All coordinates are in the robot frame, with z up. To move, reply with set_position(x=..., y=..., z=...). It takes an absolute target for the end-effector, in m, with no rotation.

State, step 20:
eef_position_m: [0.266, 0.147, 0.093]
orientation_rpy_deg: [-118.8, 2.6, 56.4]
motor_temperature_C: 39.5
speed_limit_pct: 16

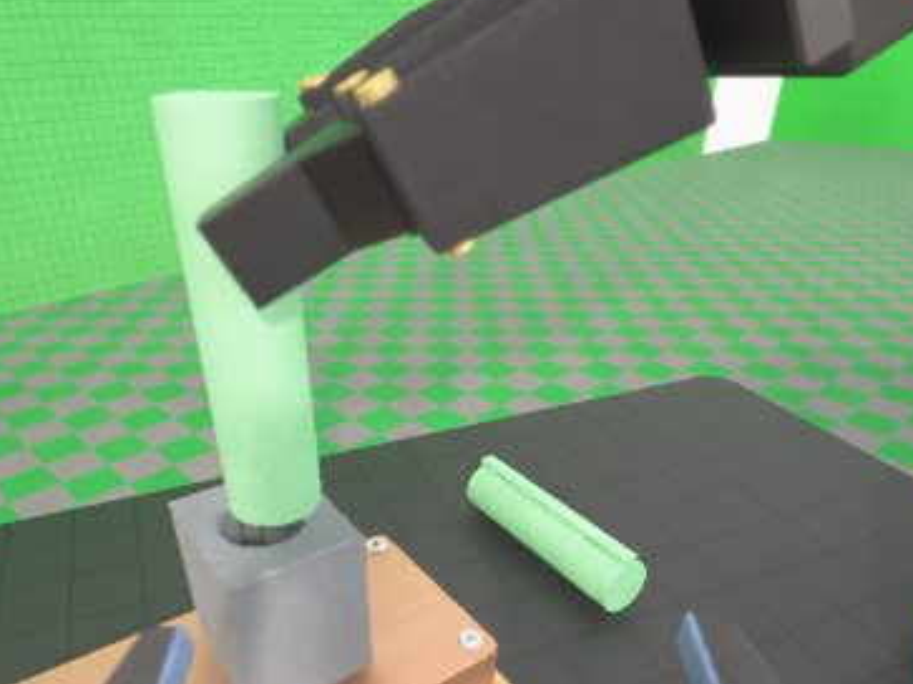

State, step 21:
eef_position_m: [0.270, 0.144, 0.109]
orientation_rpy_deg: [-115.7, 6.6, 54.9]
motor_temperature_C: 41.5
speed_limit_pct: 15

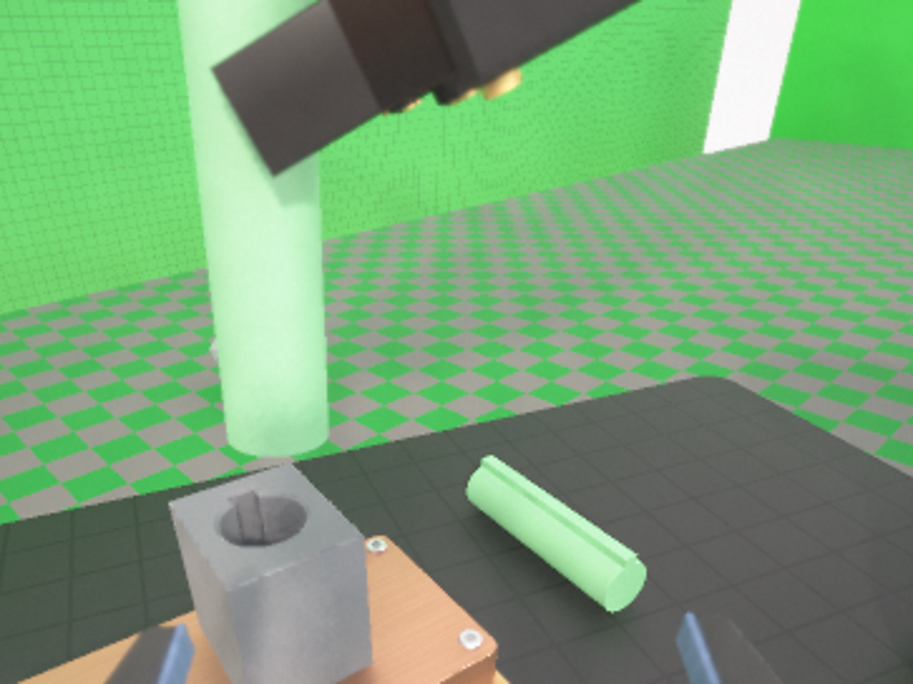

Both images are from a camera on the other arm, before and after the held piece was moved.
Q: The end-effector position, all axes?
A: [0.270, 0.144, 0.109]

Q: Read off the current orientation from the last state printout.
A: [-115.7, 6.6, 54.9]

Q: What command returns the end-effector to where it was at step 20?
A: set_position(x=0.266, y=0.147, z=0.093)
